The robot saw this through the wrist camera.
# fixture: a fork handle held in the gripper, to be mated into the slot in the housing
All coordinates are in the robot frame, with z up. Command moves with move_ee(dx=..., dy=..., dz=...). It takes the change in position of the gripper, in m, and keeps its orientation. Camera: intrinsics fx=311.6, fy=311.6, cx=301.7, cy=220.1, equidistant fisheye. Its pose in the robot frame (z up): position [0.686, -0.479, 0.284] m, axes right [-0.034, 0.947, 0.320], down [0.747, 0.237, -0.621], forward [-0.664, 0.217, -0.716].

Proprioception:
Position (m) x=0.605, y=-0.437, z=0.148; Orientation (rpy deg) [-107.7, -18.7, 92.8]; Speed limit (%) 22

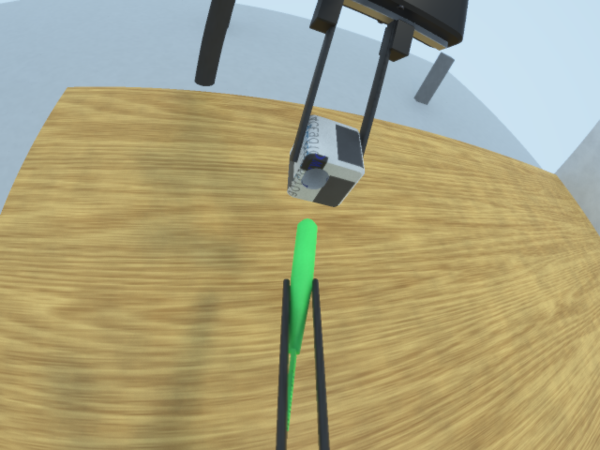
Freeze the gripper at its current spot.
move_ee(dx=0.000, dy=0.000, dz=0.000)
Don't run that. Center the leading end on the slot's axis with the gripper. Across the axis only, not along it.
move_ee(dx=0.002, dy=-0.001, dz=0.014)
